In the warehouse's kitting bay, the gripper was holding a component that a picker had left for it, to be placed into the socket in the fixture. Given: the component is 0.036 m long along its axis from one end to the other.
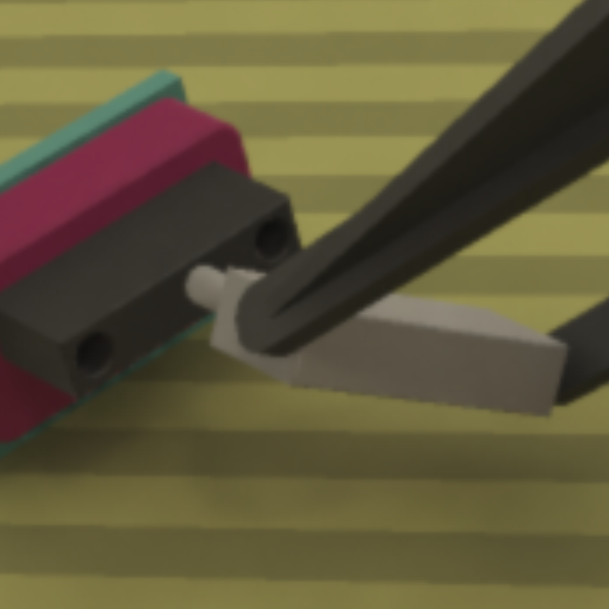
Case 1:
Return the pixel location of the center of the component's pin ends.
(295, 297)
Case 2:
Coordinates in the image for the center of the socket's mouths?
(186, 296)
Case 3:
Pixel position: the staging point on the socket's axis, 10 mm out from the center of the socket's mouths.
(227, 317)
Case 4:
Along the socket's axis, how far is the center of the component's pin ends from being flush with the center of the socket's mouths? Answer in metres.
0.0107 m
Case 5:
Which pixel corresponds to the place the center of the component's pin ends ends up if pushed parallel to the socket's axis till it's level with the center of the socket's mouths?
(251, 275)
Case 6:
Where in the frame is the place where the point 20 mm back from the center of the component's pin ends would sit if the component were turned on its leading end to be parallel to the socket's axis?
(381, 339)
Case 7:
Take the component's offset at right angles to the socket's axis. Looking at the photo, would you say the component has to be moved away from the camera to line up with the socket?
No
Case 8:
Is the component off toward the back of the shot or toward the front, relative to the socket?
Toward the back
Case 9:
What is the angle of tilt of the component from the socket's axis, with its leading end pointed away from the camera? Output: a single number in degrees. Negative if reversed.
6
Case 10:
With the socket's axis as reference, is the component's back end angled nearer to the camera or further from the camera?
Nearer
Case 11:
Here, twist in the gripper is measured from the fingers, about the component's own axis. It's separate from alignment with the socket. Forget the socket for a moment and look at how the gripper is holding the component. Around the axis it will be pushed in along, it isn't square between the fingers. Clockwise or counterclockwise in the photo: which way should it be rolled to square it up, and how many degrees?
clockwise, 2 degrees
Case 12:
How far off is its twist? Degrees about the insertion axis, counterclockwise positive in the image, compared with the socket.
-35
